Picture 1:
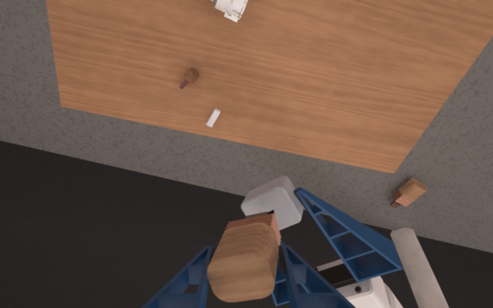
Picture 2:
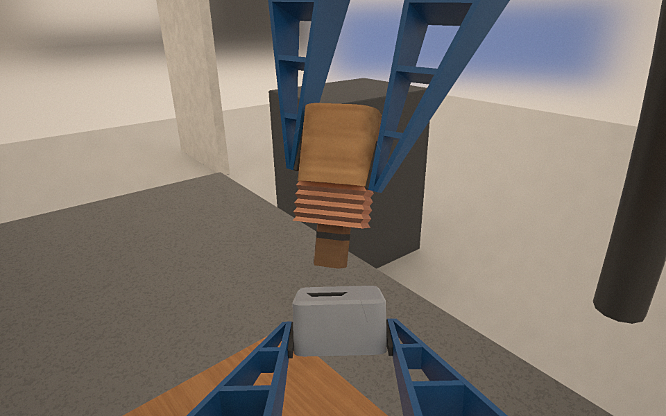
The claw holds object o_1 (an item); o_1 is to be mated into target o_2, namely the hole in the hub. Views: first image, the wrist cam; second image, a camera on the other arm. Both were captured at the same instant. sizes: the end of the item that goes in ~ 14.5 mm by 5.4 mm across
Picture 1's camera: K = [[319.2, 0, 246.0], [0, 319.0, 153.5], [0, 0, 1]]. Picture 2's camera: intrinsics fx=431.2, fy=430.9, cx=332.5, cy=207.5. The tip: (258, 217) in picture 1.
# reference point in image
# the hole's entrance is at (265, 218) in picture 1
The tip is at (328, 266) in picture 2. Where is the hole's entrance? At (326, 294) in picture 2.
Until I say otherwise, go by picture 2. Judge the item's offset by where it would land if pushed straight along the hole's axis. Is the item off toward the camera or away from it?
away
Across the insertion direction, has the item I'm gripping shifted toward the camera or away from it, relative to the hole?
It has shifted away from the camera.
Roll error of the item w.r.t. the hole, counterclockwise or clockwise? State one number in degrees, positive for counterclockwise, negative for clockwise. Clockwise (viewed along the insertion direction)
-15
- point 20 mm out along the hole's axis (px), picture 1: (259, 234)
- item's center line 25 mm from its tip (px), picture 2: (334, 205)
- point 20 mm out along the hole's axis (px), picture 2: (325, 243)
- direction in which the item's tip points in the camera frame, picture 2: [-0.10, 0.99, 0.00]
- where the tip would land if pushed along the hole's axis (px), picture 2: (328, 290)
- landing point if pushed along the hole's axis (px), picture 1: (261, 209)
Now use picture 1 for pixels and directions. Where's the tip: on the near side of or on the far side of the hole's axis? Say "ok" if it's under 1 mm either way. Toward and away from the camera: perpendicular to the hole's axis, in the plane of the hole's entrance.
near side
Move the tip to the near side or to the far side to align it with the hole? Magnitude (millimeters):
4.7 mm to the far side
